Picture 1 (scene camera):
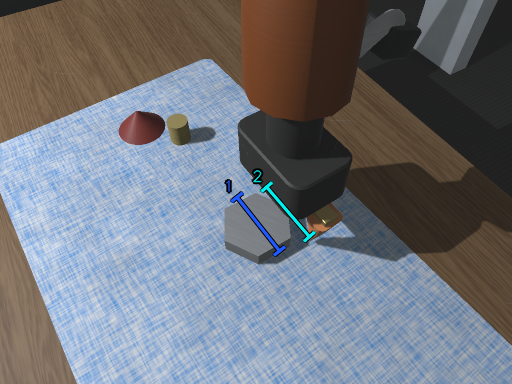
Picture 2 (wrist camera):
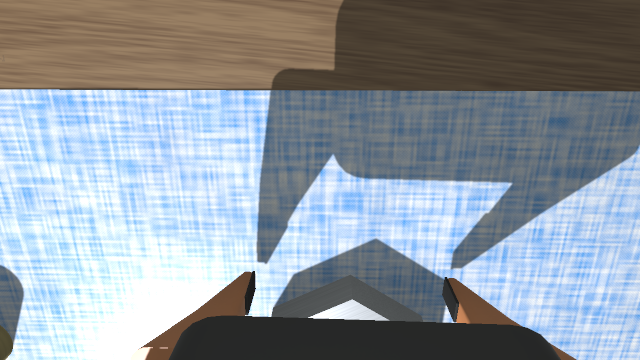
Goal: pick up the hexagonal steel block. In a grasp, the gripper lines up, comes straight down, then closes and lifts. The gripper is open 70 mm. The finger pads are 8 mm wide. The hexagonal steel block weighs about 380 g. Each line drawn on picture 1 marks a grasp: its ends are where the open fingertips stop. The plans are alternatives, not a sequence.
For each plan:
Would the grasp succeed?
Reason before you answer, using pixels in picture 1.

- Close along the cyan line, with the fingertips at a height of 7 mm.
Open fingertips: (266, 187) and (309, 236)
Way in: clear.
The fingers overlap it by 9 mm from their tips.
They only catch its edge, so the first finger pushes it aside.
Answer: No.

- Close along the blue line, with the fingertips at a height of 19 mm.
Open fingertips: (237, 197) and (279, 250)
Way in: clear.
Between the pads: nothing. They close 3 mm short of it.
Answer: No.
